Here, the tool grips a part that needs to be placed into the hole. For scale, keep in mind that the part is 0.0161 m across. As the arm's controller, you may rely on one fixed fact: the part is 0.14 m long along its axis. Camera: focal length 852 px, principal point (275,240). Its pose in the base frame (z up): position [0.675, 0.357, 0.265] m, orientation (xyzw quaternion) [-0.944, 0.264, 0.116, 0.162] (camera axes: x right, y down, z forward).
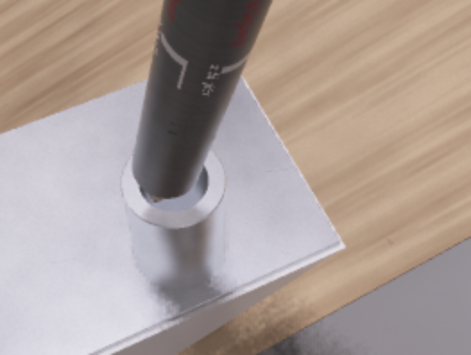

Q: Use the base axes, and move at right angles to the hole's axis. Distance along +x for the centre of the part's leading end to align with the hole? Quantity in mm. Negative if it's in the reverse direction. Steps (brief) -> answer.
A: Move right ≈ 5.3 mm, along [0.87, -0.31, -0.38]
Move to the far side ≈ 9.5 mm, along [0.29, 0.95, -0.13]
x: 5.3 × 0.87 + 9.5 × 0.29 = 7.4 mm
Answer: 7.4
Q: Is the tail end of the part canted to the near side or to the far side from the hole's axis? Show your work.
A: Leading end at (155,199)
50 mm back along its center line: (179,121)
If it were straight, that would be at (139,84)
The difference has a component of 37.3 px to the near side
At about 3.98 px/mm, that's 37.3 / 3.98 = 9.4 mm
Its tail end leans asin(9.4 / 50) = 11° that way, so its leading end points to the far side
Answer: Near side
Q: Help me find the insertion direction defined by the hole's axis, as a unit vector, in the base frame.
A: [-0.40, 0.00, -0.91]
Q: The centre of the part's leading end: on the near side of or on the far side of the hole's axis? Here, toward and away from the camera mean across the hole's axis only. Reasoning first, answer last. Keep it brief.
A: Leading end at (155,199), hole at (173,180)
Gap along the axis ≈ 7.5 mm
Pushed straight in, it lands at (157,213)
Its miss has a component of 30.5 px to the near side
Scale that way ≈ 3.22 px/mm
Offset = 30.5 / 3.22 = 9.5 mm
Answer: Near side
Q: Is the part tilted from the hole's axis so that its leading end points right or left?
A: Left
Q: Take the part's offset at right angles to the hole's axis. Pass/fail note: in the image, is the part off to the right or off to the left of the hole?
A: Off to the left
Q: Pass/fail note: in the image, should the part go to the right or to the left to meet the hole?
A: To the right
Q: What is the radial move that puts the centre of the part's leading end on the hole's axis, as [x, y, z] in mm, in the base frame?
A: [7.4, 7.3, -3.3]
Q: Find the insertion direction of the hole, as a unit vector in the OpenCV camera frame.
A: [-0.06, 0.44, 0.90]
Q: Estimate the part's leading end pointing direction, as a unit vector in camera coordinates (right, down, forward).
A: [-0.23, 0.28, 0.93]
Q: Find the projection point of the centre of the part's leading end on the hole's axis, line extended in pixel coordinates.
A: (172,166)
